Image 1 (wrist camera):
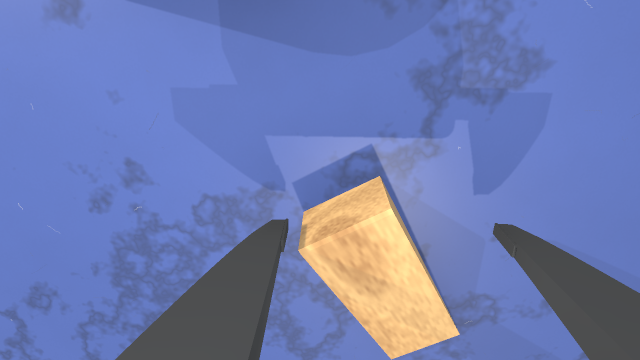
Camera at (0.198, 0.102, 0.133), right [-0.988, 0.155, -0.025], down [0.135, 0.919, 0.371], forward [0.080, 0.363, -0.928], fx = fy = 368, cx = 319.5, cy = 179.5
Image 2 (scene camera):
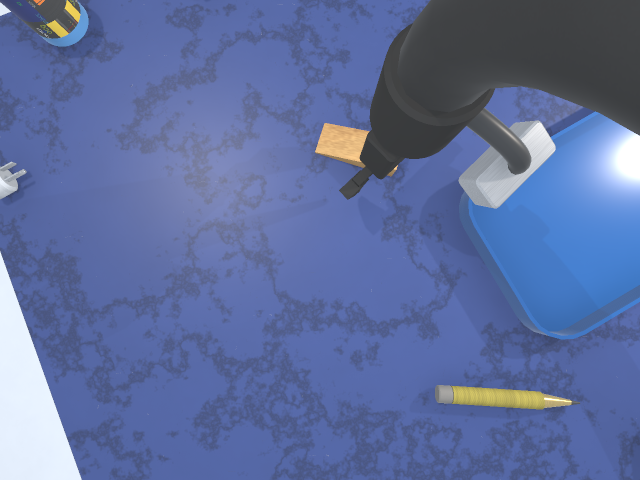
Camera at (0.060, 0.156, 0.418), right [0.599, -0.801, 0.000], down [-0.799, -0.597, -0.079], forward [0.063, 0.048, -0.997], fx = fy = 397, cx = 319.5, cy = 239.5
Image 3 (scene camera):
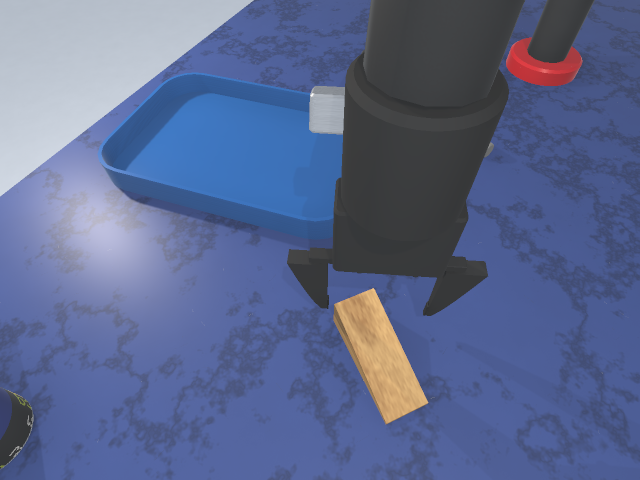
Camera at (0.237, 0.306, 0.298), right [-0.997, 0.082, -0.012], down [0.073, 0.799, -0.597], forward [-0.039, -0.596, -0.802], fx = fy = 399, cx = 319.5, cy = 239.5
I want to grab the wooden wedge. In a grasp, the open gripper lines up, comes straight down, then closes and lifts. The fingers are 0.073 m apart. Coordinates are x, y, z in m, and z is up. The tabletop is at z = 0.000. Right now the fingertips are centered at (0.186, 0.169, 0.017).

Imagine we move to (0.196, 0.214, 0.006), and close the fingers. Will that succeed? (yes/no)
yes
